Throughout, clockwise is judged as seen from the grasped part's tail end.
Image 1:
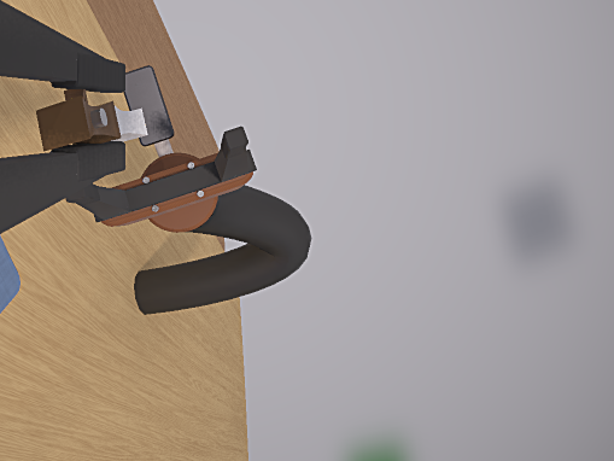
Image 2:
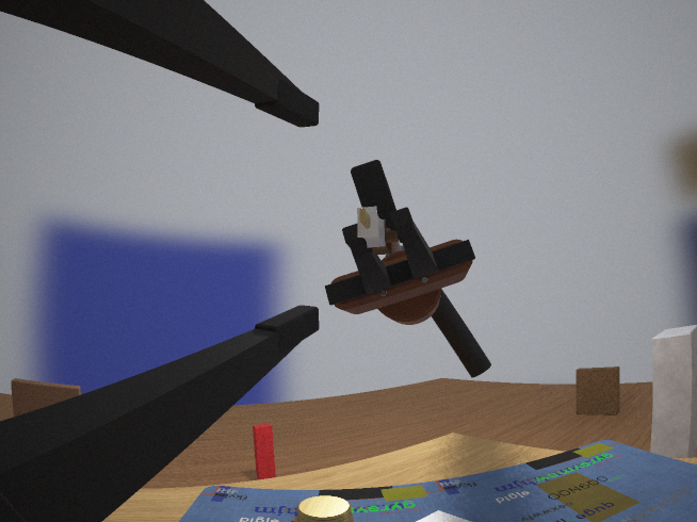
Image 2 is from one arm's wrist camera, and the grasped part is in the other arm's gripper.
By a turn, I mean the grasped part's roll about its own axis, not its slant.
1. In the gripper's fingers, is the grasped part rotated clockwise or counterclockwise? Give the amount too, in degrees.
Counterclockwise, 15°
